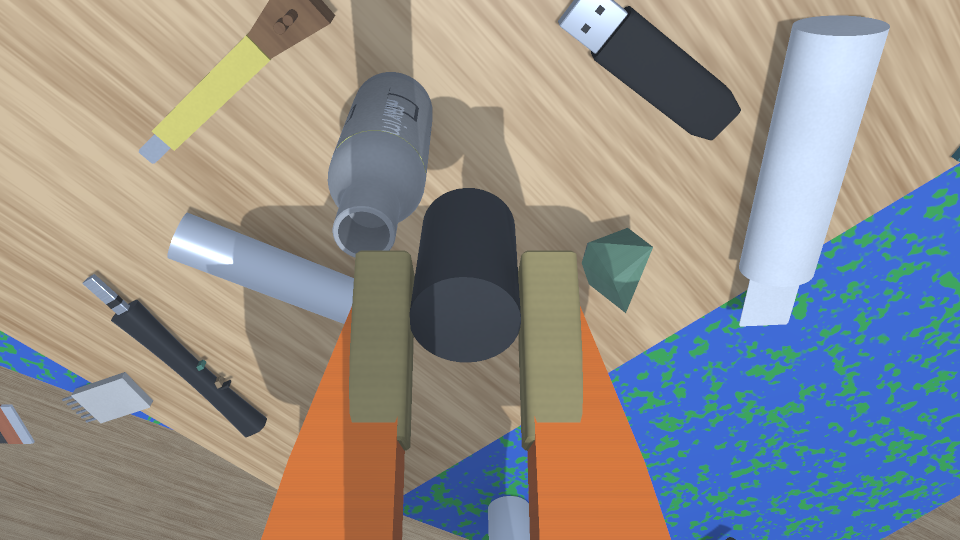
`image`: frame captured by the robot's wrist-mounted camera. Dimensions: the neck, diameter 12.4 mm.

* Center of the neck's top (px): (364, 234)
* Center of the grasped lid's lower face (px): (468, 227)
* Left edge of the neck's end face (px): (332, 230)
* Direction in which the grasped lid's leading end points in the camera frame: [0.03, -0.60, 0.80]
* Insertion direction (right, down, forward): [0.00, -0.59, 0.81]
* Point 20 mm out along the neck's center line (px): (349, 295)
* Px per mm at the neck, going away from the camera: 4.3
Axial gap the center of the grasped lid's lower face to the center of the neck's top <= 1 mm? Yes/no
Yes
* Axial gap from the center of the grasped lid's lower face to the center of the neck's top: 1.0 mm
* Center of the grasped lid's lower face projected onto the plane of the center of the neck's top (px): (468, 225)
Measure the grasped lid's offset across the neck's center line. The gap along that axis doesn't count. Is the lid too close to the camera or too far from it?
Too close
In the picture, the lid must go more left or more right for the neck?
More left
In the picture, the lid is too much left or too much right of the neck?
Too much right
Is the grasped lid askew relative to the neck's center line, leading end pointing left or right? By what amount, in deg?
1° right
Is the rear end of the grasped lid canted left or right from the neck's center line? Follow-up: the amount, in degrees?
1° left
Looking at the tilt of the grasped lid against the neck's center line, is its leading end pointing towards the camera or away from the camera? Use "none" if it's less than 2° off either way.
none
